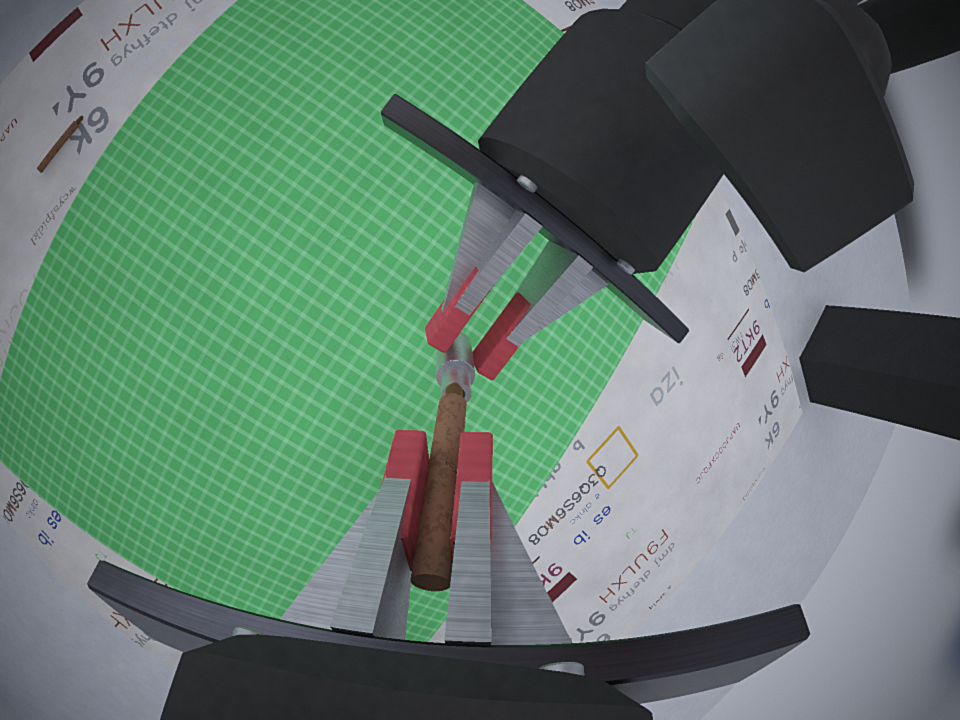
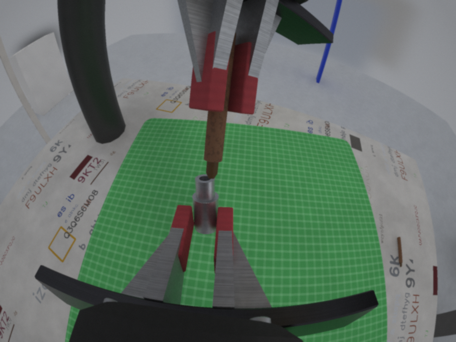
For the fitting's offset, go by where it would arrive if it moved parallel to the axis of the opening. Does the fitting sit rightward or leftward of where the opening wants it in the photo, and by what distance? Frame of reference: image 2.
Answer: Rightward, 2 mm

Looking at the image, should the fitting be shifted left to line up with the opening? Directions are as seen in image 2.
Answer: Yes

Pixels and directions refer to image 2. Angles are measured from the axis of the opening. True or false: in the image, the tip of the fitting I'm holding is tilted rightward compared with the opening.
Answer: False

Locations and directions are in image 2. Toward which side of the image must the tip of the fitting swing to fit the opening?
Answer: Right

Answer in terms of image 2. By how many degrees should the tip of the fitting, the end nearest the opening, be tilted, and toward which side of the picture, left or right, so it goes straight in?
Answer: 5° to the right

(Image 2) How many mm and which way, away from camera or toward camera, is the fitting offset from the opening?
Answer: 3 mm toward the camera.

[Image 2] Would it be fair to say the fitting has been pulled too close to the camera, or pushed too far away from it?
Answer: pulled

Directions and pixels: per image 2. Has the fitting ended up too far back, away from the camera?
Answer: No

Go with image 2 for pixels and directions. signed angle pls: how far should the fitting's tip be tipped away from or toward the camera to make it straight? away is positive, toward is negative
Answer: +4°
